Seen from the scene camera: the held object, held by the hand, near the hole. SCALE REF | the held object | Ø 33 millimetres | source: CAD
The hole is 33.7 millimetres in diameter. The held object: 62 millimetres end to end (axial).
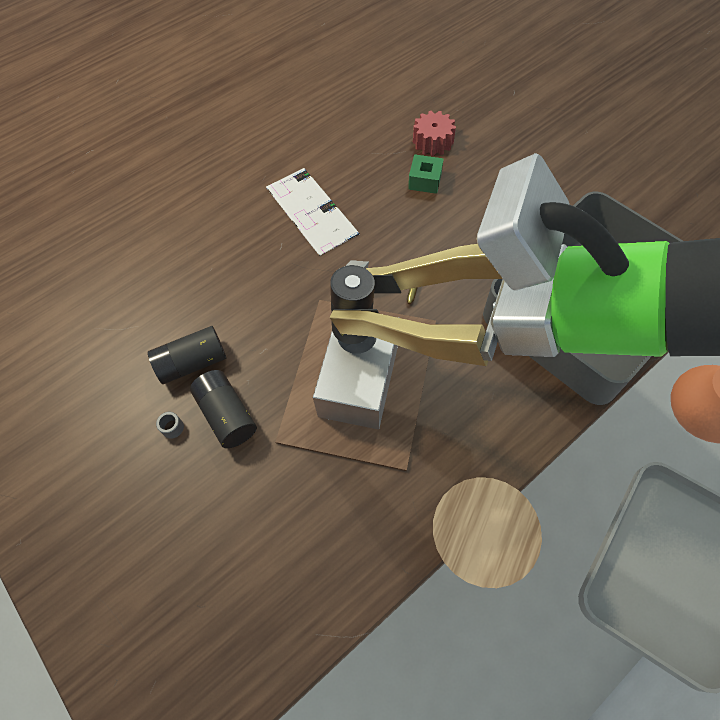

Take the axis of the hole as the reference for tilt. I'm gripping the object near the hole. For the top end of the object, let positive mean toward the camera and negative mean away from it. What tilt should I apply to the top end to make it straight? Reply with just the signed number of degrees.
3

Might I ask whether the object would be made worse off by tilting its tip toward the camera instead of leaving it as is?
Yes
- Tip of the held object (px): [351, 327]
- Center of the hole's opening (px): [357, 336]
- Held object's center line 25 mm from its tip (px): [351, 310]
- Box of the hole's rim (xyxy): [337, 319, 376, 353]
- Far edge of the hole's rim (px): [355, 319]
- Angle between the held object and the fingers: 63 degrees
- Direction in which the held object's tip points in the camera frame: [-0.02, 0.50, 0.86]
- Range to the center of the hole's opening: 48.3 cm
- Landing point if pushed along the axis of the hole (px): [352, 335]
